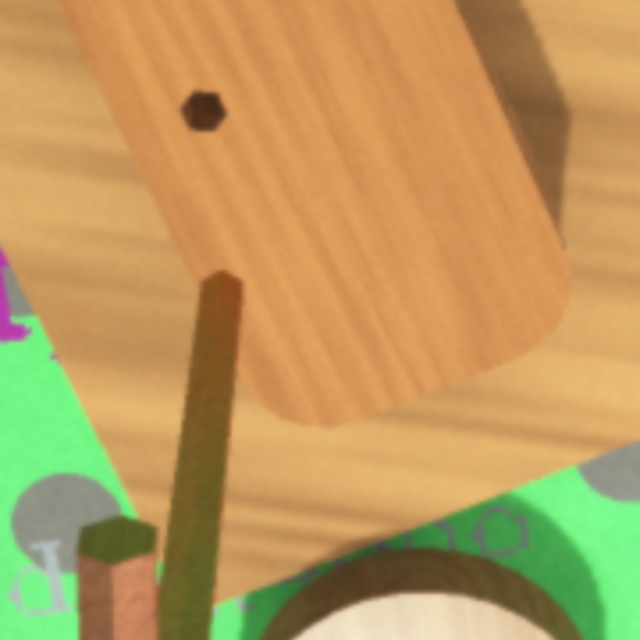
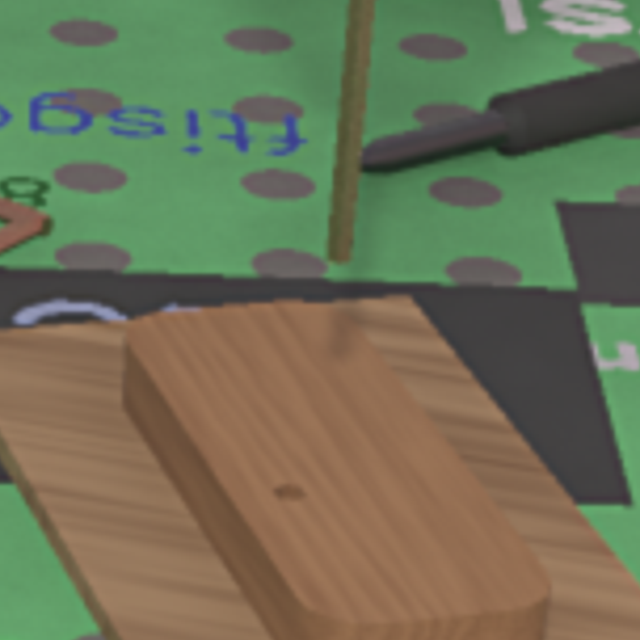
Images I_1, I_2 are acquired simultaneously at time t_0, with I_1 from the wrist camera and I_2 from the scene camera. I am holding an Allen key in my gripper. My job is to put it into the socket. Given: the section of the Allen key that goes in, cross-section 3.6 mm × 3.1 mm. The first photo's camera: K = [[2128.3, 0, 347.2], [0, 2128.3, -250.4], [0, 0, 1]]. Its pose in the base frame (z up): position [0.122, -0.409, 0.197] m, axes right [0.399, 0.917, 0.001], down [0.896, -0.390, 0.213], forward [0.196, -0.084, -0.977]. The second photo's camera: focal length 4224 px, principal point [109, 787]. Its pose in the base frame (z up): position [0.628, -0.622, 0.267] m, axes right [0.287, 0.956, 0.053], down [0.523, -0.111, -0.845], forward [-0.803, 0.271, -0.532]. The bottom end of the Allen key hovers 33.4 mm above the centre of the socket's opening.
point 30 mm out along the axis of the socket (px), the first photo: [178, 258]

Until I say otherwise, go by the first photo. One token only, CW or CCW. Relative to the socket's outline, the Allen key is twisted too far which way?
CW
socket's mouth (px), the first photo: [203, 111]
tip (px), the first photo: [222, 290]
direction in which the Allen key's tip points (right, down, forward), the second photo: [-0.06, 0.85, 0.53]
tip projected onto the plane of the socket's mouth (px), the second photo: [316, 498]
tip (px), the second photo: [338, 259]
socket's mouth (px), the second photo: [289, 492]
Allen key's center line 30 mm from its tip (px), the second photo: [359, 29]
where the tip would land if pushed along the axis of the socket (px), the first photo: [243, 121]

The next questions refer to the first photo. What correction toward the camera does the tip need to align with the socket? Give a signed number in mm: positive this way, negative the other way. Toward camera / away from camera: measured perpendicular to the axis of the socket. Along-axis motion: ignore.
0
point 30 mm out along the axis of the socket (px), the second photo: [307, 277]
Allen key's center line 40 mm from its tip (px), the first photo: [185, 610]

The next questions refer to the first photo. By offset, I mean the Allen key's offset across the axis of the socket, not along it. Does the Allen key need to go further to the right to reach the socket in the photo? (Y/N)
N

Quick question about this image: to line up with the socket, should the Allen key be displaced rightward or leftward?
It should be displaced leftward.
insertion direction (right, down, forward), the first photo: [0.00, -0.21, 0.98]
